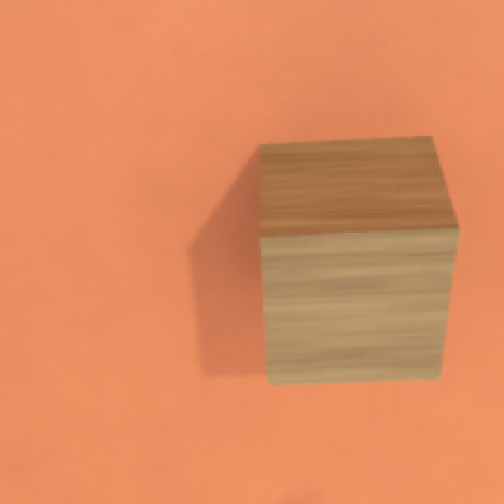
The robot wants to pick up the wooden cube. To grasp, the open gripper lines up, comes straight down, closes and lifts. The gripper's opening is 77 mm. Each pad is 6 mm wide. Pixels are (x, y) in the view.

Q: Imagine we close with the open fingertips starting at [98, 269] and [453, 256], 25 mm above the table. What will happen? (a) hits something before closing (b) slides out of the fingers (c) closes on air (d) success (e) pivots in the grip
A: d
